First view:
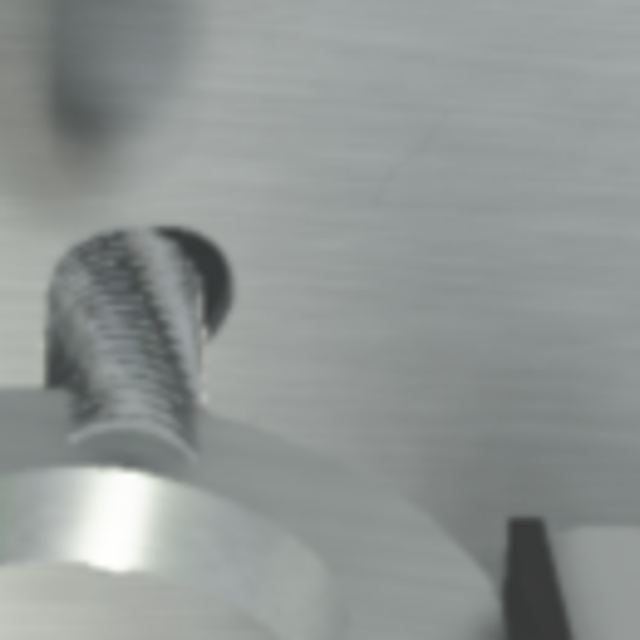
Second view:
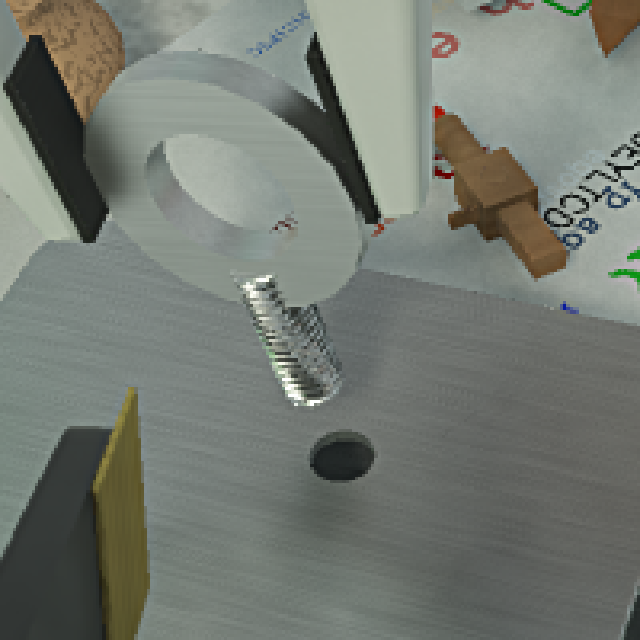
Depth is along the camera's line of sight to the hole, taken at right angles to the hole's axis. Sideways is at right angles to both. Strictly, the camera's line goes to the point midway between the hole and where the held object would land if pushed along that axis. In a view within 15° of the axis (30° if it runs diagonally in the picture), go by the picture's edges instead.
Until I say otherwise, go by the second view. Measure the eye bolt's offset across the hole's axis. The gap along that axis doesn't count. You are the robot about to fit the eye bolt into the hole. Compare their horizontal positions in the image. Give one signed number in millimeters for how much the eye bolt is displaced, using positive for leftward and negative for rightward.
+2 mm

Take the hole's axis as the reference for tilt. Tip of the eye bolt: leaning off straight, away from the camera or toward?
Toward

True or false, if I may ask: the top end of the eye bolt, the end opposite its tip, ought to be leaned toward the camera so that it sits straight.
True

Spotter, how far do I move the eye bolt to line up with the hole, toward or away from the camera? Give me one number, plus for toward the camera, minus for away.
+7 mm

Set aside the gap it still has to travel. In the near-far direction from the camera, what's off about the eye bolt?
It's too far from the camera.

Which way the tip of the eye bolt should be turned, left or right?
It should be turned to the left.

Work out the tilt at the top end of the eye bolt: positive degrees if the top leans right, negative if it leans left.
-10°

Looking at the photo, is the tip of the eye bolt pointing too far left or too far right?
It's pointing too far right.
